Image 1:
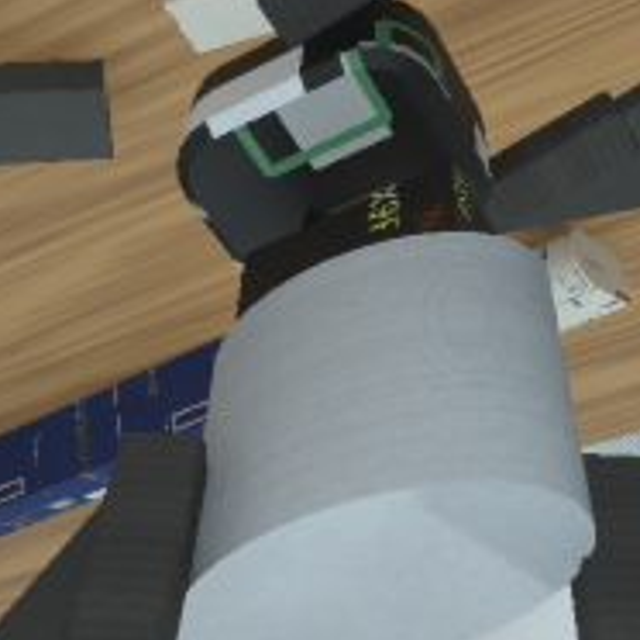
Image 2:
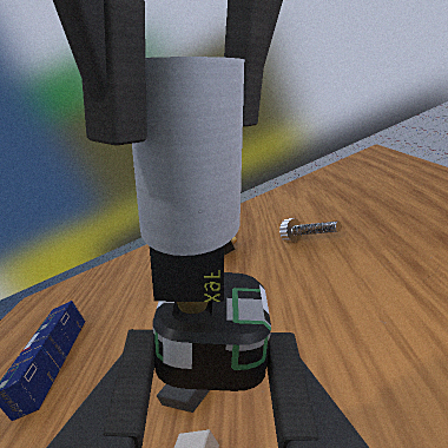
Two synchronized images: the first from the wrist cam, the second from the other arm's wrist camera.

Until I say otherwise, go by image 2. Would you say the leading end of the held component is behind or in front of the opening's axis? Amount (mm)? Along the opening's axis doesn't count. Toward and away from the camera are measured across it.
0.5 mm in front
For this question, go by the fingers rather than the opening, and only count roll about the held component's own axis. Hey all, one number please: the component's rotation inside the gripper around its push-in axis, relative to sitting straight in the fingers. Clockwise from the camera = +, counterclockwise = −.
-31°
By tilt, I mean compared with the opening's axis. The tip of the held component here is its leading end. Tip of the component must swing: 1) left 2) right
1
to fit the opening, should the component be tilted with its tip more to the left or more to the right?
left
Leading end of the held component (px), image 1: [376, 216]
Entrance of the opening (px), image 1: [374, 212]
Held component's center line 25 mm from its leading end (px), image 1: [377, 355]
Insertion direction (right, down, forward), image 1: [0.01, -0.62, 0.78]
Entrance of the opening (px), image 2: [193, 303]
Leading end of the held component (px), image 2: [193, 299]
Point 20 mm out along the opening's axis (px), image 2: [194, 231]
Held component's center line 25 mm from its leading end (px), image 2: [190, 206]
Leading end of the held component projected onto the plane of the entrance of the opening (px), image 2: [193, 303]
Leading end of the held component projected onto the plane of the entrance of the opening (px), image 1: [377, 210]
